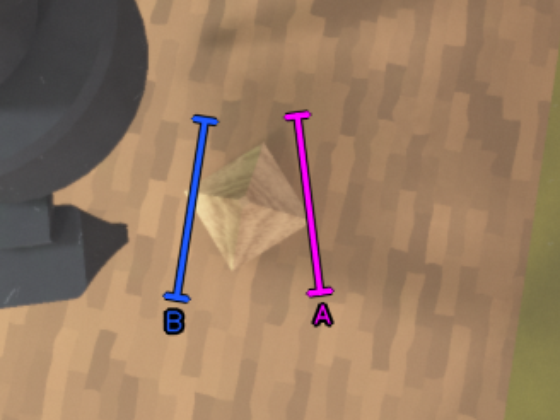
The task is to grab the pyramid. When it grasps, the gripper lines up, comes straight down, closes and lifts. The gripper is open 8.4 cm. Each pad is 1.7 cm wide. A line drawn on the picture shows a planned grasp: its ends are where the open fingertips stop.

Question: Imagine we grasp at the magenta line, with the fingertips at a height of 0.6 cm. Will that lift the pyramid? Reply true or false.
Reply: false
